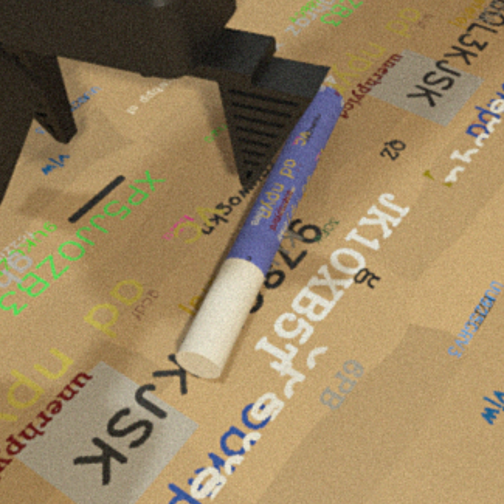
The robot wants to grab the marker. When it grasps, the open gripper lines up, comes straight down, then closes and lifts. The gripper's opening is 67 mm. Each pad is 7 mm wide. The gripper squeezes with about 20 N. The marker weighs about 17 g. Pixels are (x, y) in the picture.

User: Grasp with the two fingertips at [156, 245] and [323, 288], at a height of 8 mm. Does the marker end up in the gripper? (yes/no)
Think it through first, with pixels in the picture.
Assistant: Way in: clear.
The fingers overlap it by 8 mm from their tips.
Width at the pads: 15 mm
Once gripped, the pads press on it head-on.
Weight: about 17 g
Center of mass: [272, 213], 29 mm horizontally from the middle of where it's gripped
The pads can hold that.
Answer: yes
